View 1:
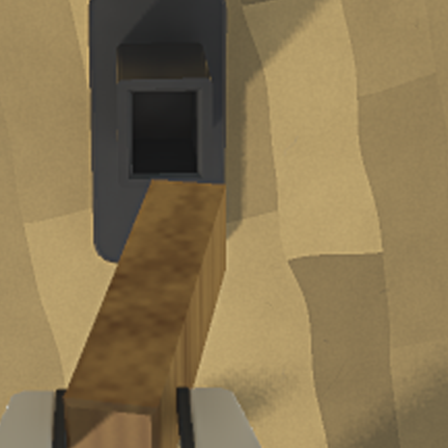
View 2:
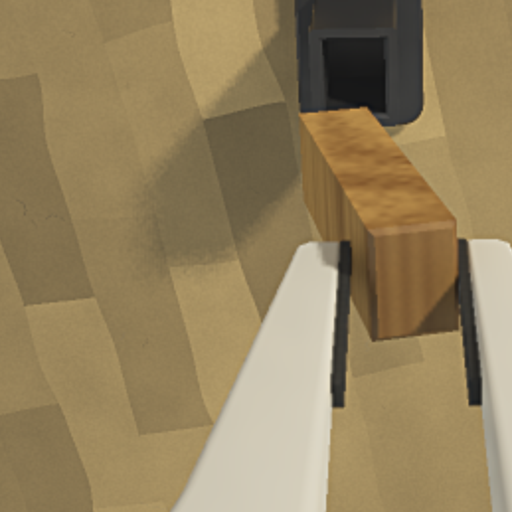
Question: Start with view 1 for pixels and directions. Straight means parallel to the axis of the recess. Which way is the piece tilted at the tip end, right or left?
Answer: Right

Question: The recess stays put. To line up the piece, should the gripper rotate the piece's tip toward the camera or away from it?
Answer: Rotate the tip 6° away from the camera.

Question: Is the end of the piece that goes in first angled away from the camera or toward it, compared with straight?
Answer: toward

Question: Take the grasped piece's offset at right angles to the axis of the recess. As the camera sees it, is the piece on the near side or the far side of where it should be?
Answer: the far side

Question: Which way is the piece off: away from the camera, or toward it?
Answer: away

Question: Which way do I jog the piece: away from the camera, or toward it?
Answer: toward

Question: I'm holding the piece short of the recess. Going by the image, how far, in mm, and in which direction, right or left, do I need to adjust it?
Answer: 2 mm, left

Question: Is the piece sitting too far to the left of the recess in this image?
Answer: No
